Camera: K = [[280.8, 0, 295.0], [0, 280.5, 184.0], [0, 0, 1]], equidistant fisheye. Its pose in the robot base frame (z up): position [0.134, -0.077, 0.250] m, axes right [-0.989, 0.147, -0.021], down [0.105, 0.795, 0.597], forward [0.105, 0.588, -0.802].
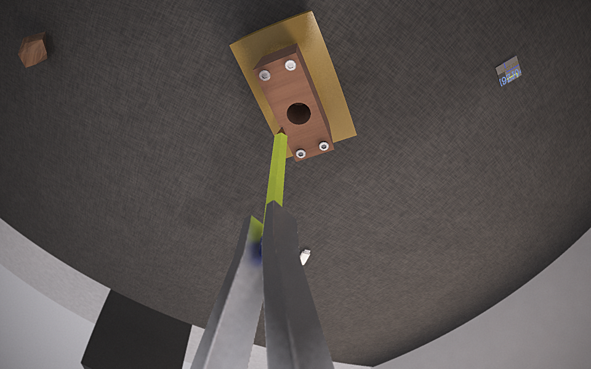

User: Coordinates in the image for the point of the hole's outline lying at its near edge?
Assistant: [299, 102]
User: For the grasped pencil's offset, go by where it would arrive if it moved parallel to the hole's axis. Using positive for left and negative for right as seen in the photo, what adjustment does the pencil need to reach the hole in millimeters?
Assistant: -9.3 mm
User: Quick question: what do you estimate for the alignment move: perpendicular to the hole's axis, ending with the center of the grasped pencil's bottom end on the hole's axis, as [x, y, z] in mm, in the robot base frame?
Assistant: [-11.0, -6.0, 0.0]
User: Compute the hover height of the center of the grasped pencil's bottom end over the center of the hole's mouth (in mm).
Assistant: 4.1
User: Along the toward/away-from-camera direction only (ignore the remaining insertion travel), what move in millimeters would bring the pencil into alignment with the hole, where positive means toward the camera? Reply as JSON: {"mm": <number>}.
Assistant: {"mm": 8.5}
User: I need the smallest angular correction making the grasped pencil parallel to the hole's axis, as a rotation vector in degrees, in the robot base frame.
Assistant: [8, -1, 0]
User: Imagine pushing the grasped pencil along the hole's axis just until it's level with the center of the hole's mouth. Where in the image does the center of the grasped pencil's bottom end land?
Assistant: [282, 124]
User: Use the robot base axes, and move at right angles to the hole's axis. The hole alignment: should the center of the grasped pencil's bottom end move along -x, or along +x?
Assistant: -x
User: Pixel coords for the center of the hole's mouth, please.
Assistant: [298, 113]
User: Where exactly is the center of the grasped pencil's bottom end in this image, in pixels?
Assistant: [282, 127]
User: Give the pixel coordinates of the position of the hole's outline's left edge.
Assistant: [286, 112]
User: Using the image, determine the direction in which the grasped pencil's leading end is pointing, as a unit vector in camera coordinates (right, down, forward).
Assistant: [0.02, -0.71, 0.70]
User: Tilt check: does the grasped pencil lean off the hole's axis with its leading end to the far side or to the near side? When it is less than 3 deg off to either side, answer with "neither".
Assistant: Near side
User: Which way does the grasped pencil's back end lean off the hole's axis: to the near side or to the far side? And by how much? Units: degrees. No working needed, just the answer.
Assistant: 8.6 deg to the far side
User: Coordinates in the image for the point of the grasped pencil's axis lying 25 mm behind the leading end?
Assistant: [279, 153]
